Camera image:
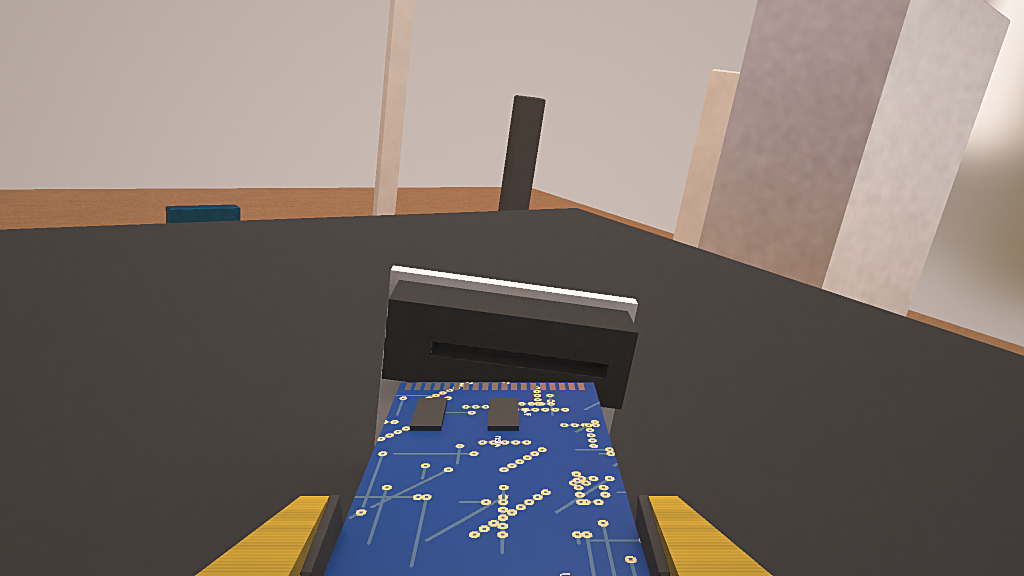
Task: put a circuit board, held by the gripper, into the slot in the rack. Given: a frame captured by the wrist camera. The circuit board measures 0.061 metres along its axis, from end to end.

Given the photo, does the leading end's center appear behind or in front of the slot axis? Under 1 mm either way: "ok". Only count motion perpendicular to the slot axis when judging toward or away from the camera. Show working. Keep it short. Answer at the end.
Leading end at (497, 385), slot at (519, 360)
Gap along the axis ≈ 19.1 mm
Pushed straight in, it lands at (498, 349)
Its miss has a component of 10.9 px toward the viewer
Scale that way ≈ 3.82 px/mm
Offset = 10.9 / 3.82 = 2.9 mm
Answer: in front
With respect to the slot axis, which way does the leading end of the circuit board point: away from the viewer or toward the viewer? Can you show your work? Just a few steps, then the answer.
If it were straight, the circuit board would be seen about 27° from end-on
It's seen about 24° from end-on
Its back end leans 27 - 24 = 3° toward the viewer, so its leading end points away from the viewer
Answer: away
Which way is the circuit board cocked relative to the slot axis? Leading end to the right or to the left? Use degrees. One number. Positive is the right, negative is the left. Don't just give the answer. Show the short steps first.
Leading end at (497, 385)
50 mm back along its center line: (489, 532)
If it were straight, that would be at (492, 546)
The difference has a component of 2.7 px to the left
At about 7.16 px/mm, that's 2.7 / 7.16 = 0.4 mm
Its back end leans asin(0.4 / 50) = 0° that way
Answer: 0
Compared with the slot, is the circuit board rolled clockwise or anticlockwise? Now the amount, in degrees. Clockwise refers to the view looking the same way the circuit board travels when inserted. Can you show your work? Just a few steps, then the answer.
Across its leading end, its midline runs from (401, 385) to (592, 385)
Matched to the slot, that would run from (402, 372) to (591, 398)
So it's rolled about 8° anticlockwise
Answer: 8° anticlockwise
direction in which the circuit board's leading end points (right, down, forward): [0.00, -0.27, 0.96]
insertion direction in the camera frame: [-0.01, -0.31, 0.95]
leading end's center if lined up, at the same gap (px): (521, 397)
